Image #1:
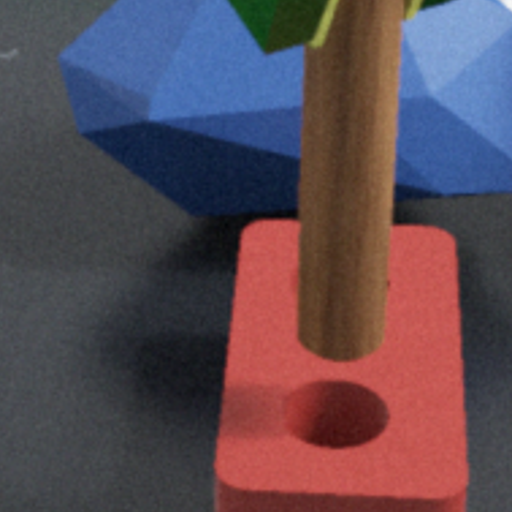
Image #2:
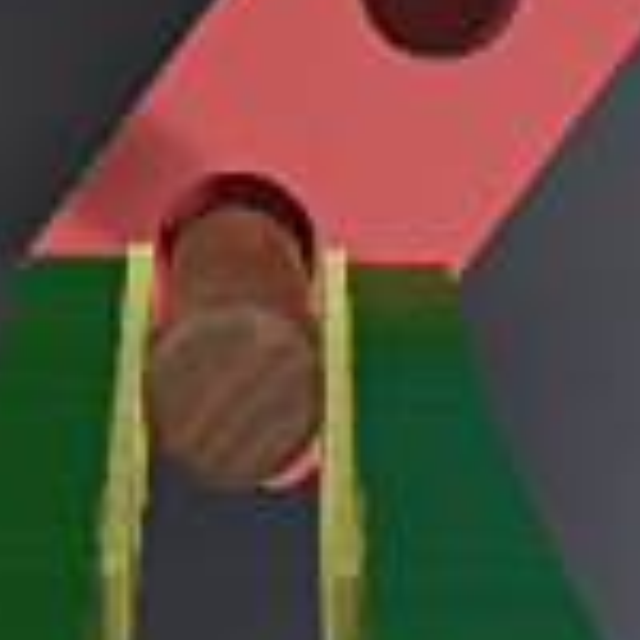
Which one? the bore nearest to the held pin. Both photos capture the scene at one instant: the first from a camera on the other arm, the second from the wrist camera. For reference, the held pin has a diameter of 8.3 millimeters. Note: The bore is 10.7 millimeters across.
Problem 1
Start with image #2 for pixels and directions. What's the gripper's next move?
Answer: It's lined up and straight, so slide it straight in.
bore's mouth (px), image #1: (334, 413)
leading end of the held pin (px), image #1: (340, 339)
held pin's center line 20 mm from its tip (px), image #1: (347, 156)
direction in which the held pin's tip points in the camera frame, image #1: [-0.01, 0.84, 0.54]
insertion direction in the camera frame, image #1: [-0.01, 0.84, 0.54]
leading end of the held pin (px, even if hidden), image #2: (236, 273)
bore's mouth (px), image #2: (236, 252)
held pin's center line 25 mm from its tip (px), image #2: (235, 326)
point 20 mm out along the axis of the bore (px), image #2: (235, 289)
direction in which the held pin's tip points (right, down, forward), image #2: [-0.01, -0.08, 1.00]
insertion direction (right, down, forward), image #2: [-0.01, -0.08, 1.00]
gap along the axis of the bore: 9.0 mm
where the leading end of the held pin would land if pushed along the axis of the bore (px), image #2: (236, 257)
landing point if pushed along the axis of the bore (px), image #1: (336, 415)
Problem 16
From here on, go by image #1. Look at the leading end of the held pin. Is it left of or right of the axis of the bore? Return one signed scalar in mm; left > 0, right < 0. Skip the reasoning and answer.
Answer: -0.2
